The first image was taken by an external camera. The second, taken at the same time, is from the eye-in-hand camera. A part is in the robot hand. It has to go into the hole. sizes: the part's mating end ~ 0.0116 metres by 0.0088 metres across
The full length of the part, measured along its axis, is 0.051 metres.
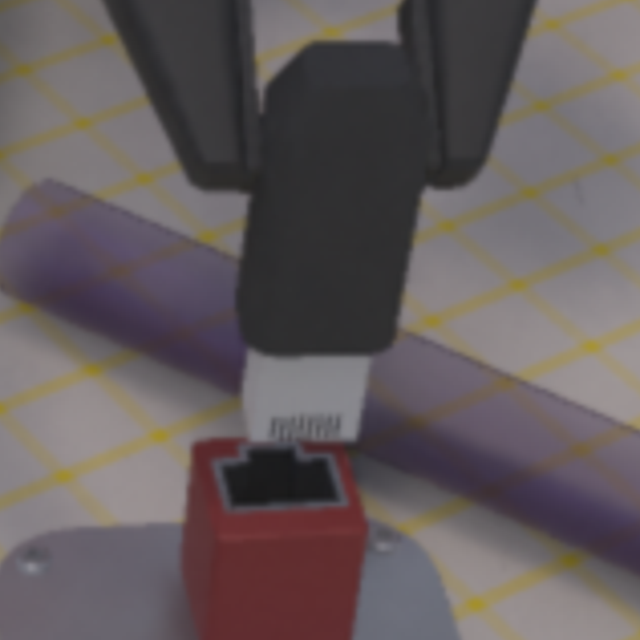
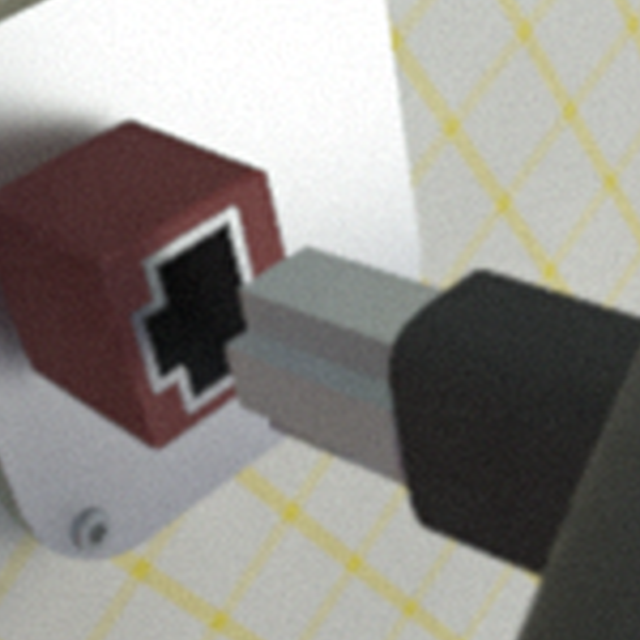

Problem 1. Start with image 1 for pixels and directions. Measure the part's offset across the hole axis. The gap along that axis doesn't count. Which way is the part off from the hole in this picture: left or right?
right
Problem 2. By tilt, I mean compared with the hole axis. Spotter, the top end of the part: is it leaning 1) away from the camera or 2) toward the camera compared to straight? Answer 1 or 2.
2
